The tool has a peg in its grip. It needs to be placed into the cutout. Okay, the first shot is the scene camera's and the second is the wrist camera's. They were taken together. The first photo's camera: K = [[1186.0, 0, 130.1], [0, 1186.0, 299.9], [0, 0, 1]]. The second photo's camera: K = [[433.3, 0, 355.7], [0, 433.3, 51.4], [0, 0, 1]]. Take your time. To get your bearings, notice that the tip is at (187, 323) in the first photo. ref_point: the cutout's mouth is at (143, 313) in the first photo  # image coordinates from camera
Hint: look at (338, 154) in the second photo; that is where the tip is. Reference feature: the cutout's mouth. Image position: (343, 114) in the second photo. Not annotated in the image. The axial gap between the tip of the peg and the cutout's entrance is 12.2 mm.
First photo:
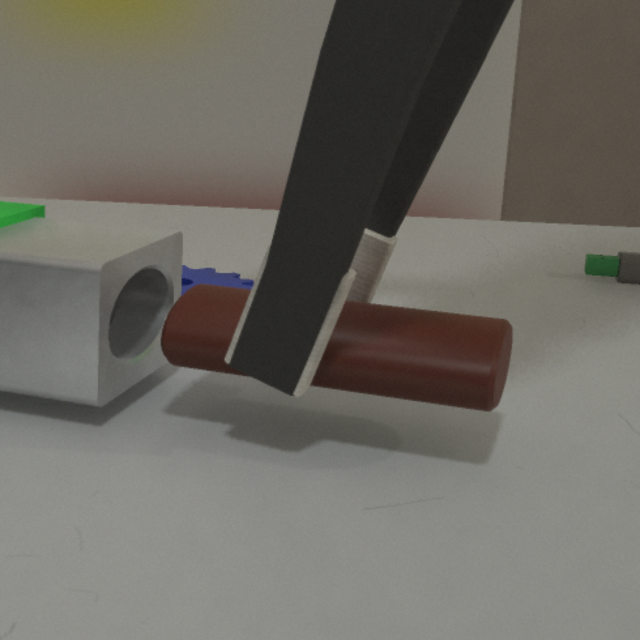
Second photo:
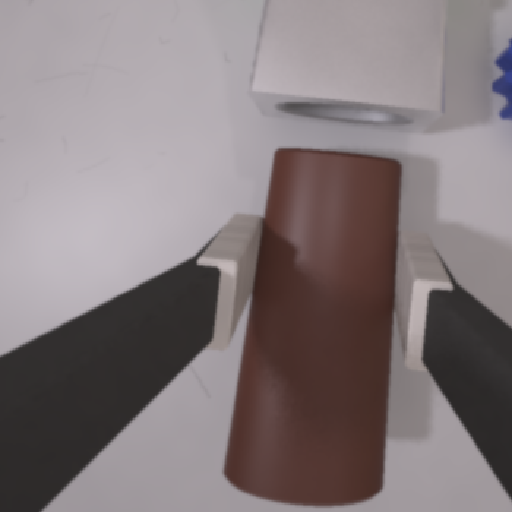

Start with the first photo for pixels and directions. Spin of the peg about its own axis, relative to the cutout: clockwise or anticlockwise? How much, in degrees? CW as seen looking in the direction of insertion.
0 degrees
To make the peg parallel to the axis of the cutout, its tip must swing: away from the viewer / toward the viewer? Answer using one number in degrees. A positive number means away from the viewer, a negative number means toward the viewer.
0
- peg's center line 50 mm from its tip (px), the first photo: (383, 349)
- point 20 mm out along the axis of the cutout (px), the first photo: (216, 323)
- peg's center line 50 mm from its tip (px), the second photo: (317, 348)
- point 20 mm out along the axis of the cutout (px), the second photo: (336, 181)
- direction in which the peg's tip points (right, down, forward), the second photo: [0.10, -0.93, 0.34]
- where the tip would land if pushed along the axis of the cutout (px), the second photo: (343, 115)
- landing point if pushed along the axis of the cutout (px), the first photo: (142, 317)
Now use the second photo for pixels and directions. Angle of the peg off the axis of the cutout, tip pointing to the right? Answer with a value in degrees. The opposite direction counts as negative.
0
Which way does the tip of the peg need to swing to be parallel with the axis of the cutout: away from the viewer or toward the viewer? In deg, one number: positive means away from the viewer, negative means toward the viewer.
0
